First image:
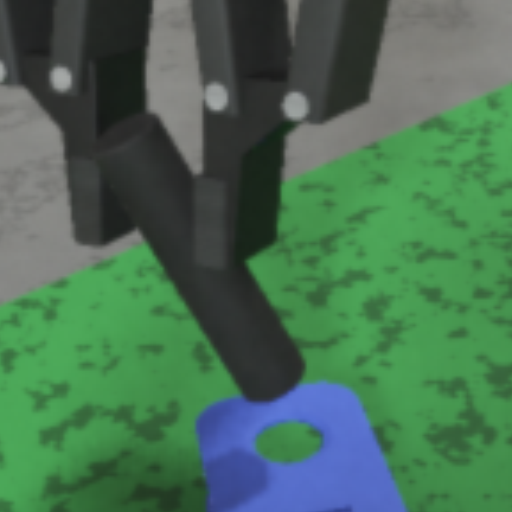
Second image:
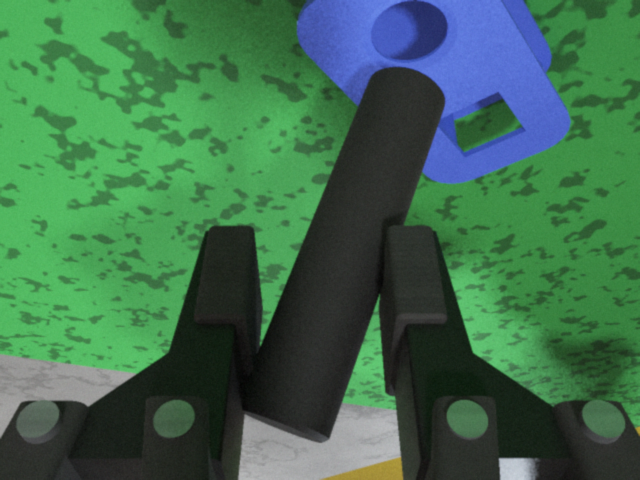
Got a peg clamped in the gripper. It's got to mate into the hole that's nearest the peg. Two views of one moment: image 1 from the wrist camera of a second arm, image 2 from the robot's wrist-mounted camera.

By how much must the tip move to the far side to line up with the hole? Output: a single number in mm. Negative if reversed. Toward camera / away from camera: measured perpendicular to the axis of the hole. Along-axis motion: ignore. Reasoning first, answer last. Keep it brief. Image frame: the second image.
The second image: tip at x=407, y=91, hole at x=409, y=35
The first image: tip at x=276, y=381, hole at x=288, y=437
Let g be the gap along the axis, d the offset away from the second image's camera, and s the offset to the right in the second image
s ≈ -1.5 mm
In the second image it looks 9.3 mm out along the axis: 0.64 g + 0.77 d + 0.01 s = 9.3
In the first image it looks 11.2 mm out along the axis: 0.79 g - 0.58 d - 0.18 s = 11.2
Solving: g = 14.1 mm, d = 0.4 mm
Answer: -0.4
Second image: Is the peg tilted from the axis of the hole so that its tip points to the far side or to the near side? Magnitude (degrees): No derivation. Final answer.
near side, 6°
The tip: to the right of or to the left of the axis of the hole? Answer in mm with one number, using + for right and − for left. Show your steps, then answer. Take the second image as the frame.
Tip at x=407, y=91, hole at x=409, y=35
Gap along the axis ≈ 14.1 mm
Pushed straight in, it lands at x=402, y=38
Its miss has a component of 7.7 px left
Scale that way ≈ 5.31 px/mm
Offset = 7.7 / 5.31 = 1.5 mm
Answer: -1.5
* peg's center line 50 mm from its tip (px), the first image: x=154, y=183
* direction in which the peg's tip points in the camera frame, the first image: [0.45, 0.81, 0.38]
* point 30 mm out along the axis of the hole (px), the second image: x=423, y=156
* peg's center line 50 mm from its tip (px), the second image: x=309, y=350
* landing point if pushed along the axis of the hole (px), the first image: x=281, y=437
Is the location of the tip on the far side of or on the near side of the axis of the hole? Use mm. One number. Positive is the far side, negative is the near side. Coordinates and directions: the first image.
0.1
